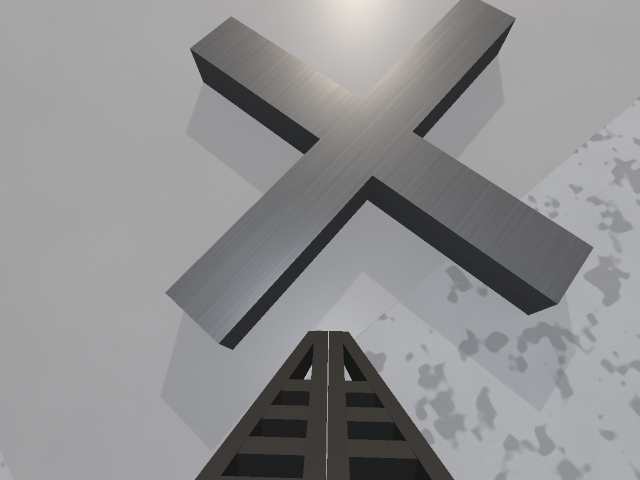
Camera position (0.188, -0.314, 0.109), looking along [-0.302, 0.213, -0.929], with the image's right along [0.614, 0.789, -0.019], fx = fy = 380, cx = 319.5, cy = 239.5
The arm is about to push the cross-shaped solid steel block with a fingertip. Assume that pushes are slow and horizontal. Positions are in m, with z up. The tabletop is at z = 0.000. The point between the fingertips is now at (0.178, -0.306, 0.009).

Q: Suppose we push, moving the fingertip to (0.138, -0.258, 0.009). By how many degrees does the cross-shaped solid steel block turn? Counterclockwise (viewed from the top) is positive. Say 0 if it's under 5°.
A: 0
